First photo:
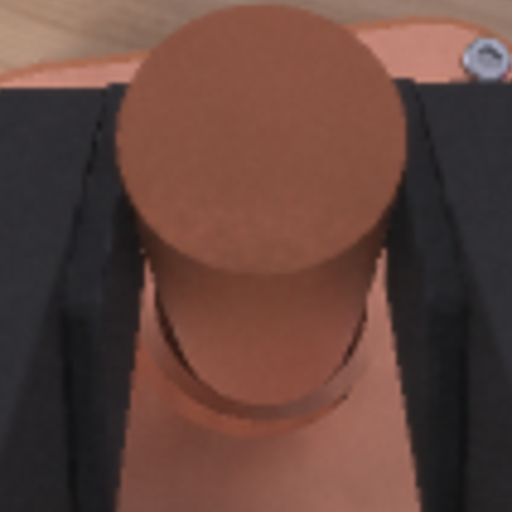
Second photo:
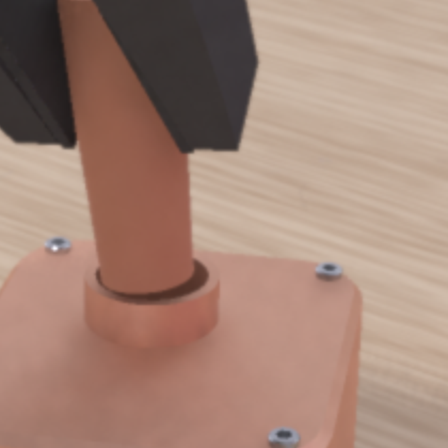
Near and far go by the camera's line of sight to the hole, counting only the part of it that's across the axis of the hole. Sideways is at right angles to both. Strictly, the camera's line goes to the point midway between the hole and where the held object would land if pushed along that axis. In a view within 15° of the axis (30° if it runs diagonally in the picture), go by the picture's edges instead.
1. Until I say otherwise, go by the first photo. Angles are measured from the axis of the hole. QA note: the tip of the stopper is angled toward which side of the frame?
Right
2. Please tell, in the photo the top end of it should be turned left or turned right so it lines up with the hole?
right
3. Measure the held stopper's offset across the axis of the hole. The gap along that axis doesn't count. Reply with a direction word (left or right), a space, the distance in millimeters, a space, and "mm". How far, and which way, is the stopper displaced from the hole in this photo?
right 0.9 mm
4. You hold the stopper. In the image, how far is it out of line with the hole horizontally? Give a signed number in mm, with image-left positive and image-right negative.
-0.9 mm
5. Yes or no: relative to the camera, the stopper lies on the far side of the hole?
No
